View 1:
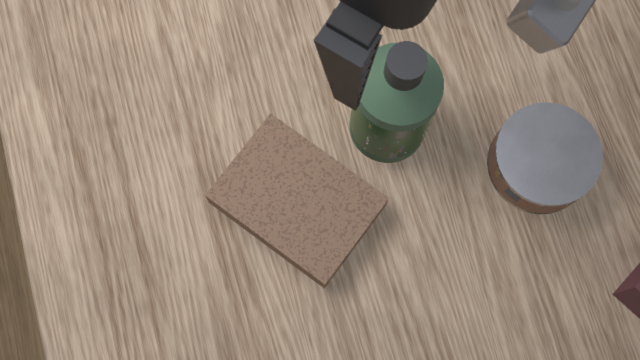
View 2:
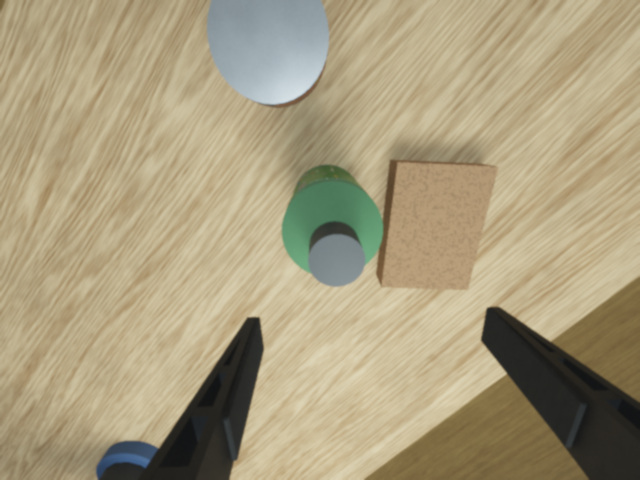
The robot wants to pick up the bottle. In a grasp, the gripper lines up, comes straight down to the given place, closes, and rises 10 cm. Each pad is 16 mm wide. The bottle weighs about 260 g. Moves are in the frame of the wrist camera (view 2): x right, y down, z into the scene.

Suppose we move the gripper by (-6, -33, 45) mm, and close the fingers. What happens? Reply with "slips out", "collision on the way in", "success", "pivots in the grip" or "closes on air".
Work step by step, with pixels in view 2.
Open fingertips: (268, 247) and (426, 240)
Their height above the table: 126 mm
Way in: clear.
The fingers overlap it by 20 mm from their tips.
Width at the pads: 28 mm
Once gripped, the pads press on it head-on.
Weight: about 260 g
Center of mass: (329, 215), 1 mm horizontally from the middle of where it's gripped
The pads can hold that.
Answer: success

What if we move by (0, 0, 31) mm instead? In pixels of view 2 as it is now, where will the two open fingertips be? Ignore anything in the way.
(274, 313) and (448, 305)

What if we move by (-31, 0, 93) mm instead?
(244, 291) and (365, 286)
